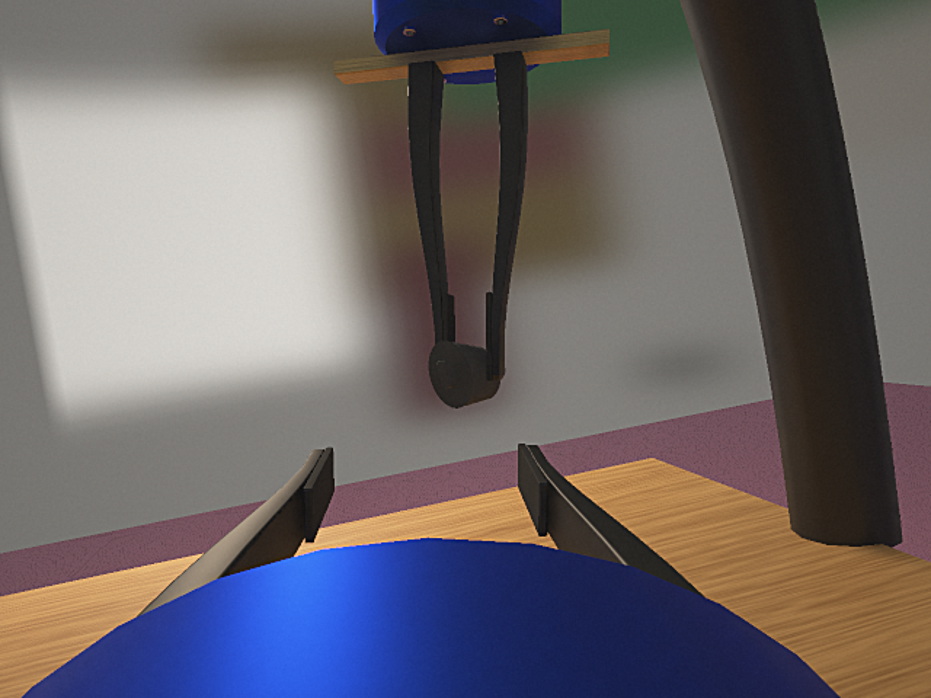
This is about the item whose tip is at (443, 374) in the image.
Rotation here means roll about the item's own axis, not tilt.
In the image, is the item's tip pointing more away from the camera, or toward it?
Toward

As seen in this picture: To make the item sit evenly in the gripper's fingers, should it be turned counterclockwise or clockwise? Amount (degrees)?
Clockwise, 16.6 deg
